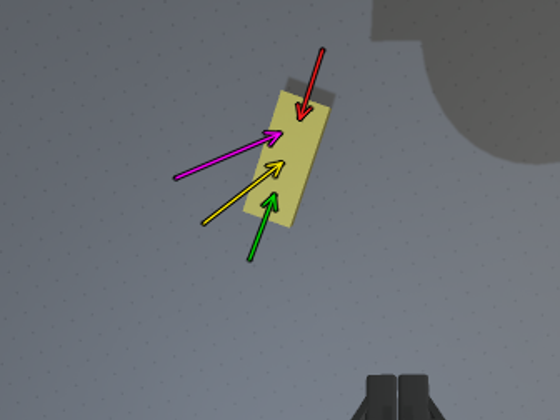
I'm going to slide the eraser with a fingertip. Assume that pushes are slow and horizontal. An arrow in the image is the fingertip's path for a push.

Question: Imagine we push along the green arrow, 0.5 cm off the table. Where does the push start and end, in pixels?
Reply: From [249, 259] to [274, 195]

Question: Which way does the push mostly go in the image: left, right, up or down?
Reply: up

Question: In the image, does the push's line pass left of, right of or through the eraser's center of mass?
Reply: Through it

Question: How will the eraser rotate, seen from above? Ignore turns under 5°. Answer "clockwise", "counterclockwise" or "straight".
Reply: straight
